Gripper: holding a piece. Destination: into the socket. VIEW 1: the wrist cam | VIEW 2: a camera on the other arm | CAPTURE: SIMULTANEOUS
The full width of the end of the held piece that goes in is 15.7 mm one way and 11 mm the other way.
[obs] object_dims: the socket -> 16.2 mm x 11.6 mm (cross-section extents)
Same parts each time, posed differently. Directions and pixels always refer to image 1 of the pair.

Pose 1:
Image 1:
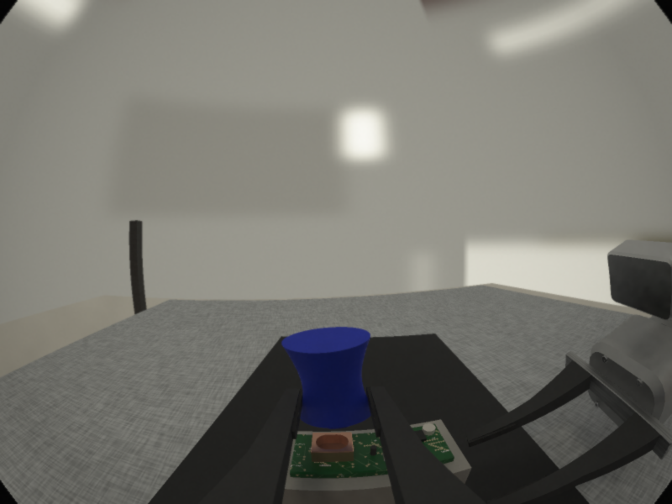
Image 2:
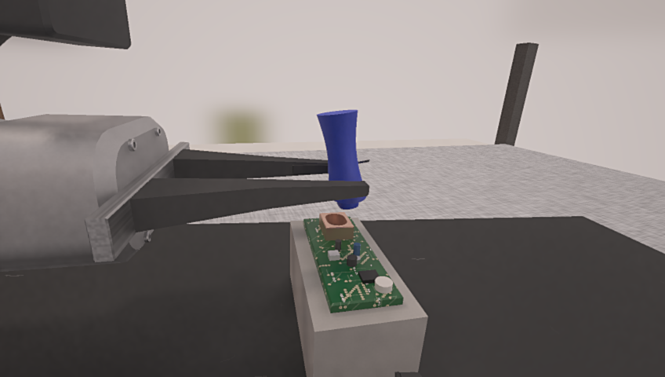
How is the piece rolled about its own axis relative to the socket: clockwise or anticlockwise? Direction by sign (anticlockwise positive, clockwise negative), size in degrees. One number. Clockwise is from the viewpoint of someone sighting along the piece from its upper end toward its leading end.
0
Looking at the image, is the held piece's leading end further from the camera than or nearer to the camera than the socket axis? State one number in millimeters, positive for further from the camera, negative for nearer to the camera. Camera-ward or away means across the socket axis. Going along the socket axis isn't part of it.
5.5

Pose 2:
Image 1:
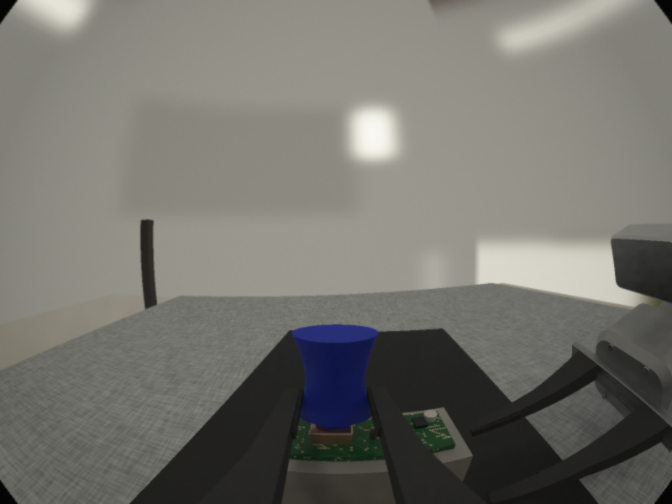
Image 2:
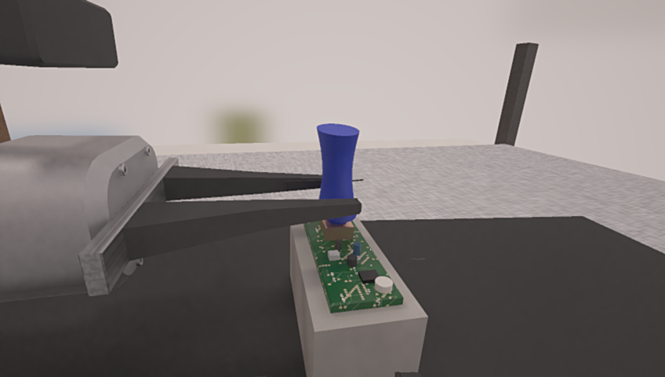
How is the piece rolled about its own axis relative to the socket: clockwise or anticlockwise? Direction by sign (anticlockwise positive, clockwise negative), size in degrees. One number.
3
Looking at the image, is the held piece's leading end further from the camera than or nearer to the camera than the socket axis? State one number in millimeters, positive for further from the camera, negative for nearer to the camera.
-0.4

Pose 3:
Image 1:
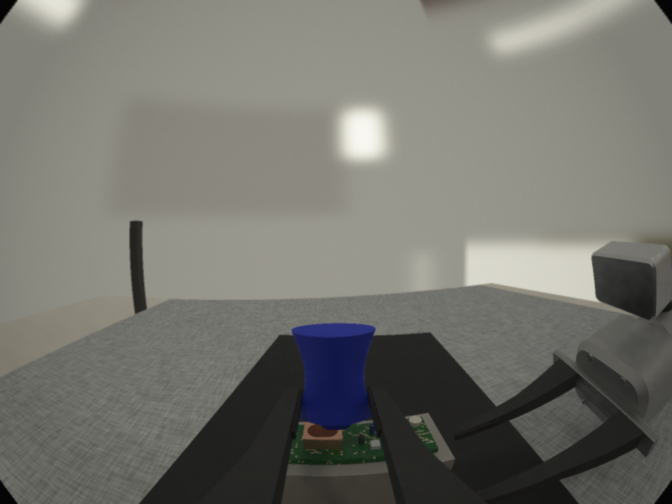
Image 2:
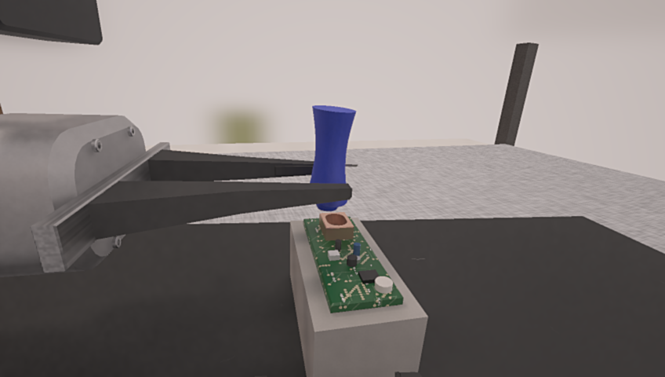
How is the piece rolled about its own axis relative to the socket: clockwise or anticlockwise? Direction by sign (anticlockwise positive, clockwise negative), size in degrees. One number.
0
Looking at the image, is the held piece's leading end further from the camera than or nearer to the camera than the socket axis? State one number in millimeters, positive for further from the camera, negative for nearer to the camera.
-7.9

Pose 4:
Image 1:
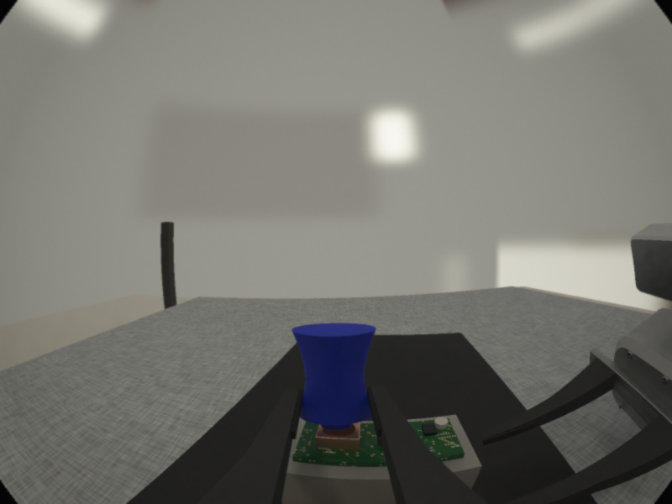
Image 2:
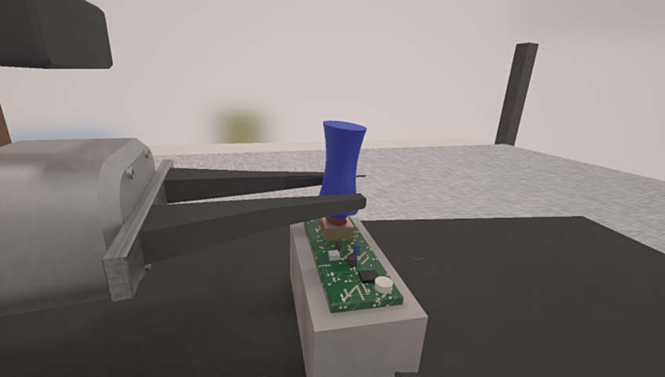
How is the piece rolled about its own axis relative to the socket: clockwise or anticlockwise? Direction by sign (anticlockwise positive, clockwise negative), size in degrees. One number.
7
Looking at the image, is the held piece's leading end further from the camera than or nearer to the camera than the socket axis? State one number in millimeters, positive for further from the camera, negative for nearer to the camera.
0.7
